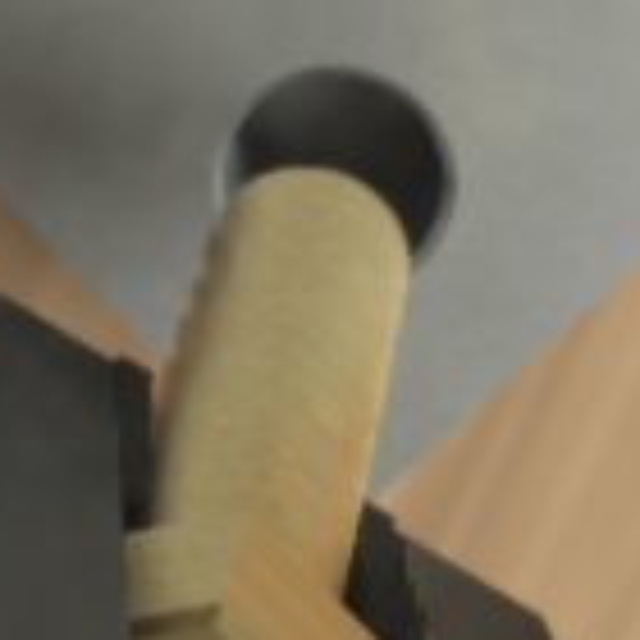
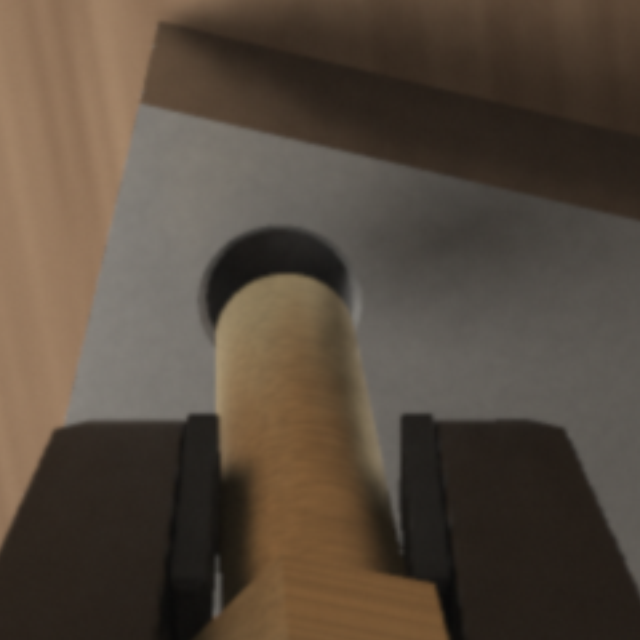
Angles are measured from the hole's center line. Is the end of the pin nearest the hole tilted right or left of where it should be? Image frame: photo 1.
right

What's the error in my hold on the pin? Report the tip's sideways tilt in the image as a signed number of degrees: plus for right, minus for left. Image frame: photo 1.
3°

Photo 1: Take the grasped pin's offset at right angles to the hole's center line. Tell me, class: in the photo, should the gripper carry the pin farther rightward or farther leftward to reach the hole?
It should carry it farther rightward.

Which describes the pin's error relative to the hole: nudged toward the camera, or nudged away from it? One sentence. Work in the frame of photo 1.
It's nudged away from the camera.

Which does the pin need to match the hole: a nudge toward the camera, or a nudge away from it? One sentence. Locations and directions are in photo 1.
It needs a nudge toward the camera.

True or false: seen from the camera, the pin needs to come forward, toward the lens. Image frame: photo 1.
True

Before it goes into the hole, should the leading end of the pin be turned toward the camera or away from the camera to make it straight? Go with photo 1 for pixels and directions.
away
